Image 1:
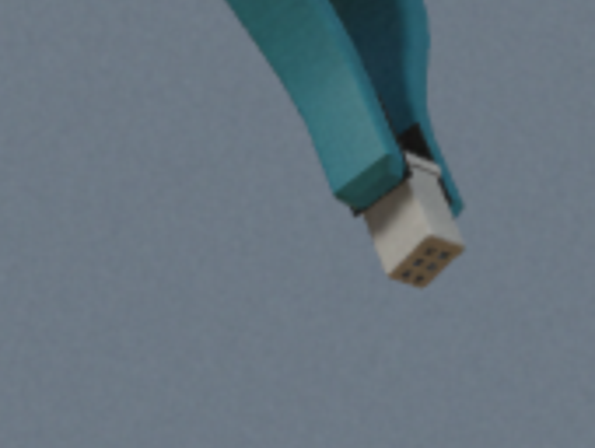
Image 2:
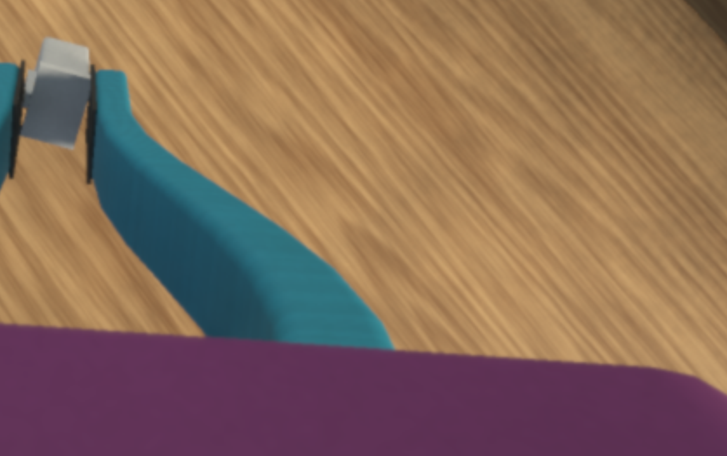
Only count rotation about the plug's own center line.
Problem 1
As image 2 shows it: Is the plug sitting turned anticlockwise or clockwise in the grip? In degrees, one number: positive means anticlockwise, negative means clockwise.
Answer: -11.6
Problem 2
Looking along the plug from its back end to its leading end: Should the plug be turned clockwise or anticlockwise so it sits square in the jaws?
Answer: anticlockwise
